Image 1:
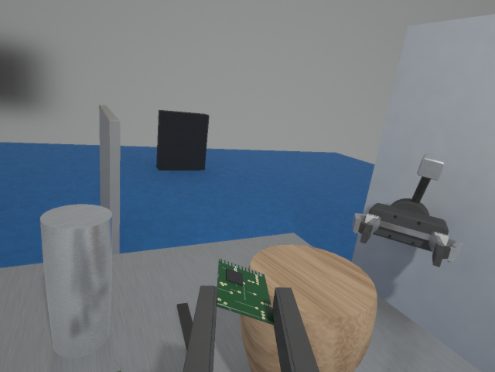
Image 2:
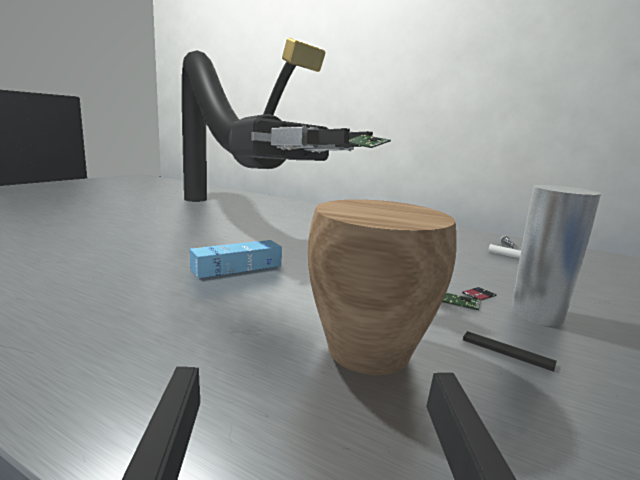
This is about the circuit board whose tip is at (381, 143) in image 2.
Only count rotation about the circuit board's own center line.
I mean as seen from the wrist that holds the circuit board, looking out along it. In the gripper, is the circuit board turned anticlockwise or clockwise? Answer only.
clockwise

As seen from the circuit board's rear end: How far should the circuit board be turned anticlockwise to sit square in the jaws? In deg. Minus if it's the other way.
19.1
